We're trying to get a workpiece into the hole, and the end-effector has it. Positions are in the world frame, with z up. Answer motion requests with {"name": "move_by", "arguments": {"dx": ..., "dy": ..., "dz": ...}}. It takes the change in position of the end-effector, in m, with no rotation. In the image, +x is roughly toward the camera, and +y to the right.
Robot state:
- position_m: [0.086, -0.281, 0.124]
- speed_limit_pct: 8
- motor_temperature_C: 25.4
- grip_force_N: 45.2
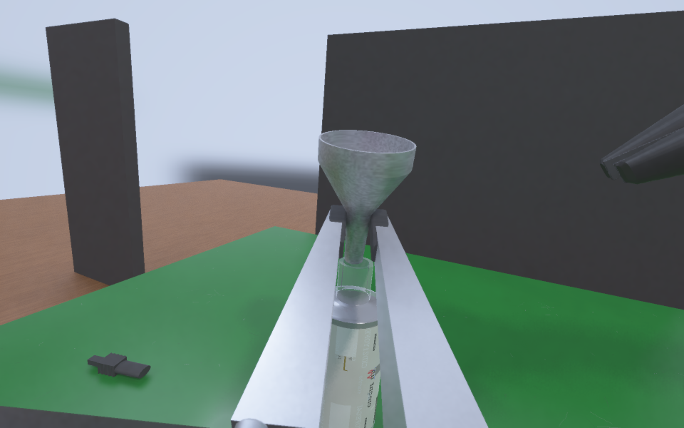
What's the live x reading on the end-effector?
0.086
